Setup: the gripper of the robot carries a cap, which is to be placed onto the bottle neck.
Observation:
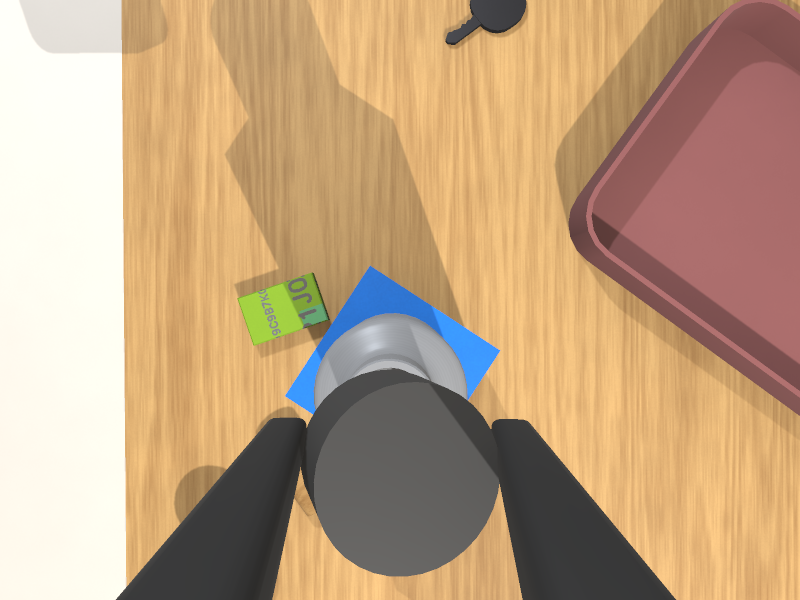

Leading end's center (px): x=384, y=453
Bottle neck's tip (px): x=389, y=407
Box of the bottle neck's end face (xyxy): [342, 361, 435, 454]
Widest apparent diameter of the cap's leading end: 171 px
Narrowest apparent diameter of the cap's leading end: 157 px
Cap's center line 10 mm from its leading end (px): x=402, y=470
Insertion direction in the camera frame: [-0.01, 0.00, 1.00]
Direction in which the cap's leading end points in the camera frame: [-0.28, -0.01, 0.96]

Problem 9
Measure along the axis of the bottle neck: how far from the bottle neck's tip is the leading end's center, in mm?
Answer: Unclear from nearly end-on: roughly 41 to 57 mm. A side view would help.
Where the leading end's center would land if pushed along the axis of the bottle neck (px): x=389, y=406
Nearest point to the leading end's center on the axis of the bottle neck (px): x=384, y=455

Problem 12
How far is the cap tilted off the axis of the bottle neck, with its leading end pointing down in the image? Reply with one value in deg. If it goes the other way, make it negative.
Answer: -1

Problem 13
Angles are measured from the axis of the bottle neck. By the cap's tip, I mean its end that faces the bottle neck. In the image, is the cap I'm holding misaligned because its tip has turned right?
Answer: No
